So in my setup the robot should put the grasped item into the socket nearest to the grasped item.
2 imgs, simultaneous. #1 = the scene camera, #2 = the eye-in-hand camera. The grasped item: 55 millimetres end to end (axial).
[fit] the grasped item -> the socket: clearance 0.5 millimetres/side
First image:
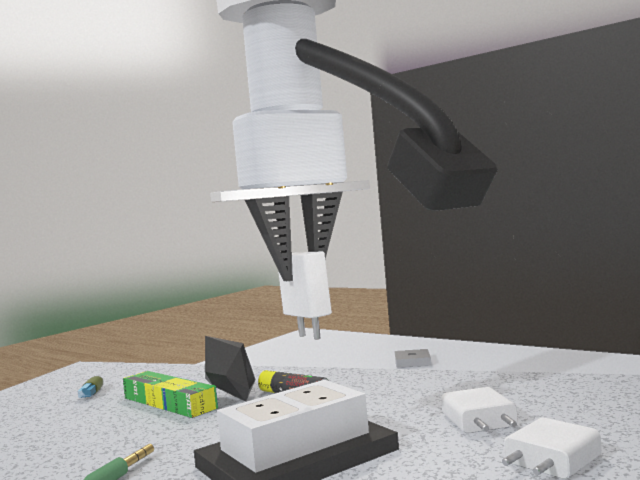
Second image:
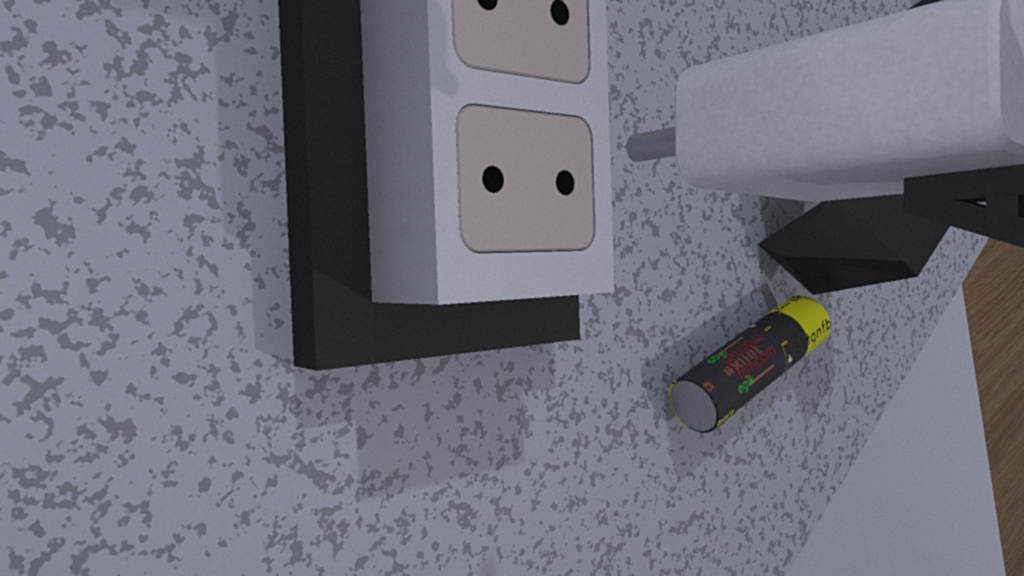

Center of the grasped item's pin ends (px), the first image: (309,337)
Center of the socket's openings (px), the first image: (314,395)
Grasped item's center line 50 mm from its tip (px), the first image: (300,260)
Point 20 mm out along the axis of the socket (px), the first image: (311,364)
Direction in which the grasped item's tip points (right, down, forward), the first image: [0.12, 0.99, 0.03]
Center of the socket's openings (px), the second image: (530,181)
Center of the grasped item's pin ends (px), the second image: (671,154)
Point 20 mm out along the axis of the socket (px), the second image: (599,170)
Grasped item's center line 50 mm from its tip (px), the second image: (1012,98)
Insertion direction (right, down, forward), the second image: [-0.62, 0.00, 0.79]
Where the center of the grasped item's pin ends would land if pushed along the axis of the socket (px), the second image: (525,178)
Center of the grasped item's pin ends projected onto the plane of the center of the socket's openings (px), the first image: (315,395)
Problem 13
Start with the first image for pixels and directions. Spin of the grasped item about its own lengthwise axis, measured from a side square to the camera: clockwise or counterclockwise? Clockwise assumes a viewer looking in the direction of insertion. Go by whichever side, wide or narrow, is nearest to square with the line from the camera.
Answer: Counterclockwise
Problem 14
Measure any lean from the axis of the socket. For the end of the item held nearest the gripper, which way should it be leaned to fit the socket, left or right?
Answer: right
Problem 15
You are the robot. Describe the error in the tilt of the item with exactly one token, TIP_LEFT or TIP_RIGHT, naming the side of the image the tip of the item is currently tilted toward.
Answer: TIP_RIGHT
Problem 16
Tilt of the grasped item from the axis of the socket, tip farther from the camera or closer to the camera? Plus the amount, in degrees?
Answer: Closer, 2 deg
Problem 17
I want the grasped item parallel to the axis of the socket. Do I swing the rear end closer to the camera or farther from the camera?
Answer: Closer
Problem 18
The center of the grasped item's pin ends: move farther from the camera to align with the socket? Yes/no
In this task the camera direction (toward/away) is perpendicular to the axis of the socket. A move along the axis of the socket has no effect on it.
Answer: Yes
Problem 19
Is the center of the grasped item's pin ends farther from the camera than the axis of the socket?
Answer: No
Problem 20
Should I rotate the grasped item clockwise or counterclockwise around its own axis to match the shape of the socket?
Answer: Counterclockwise
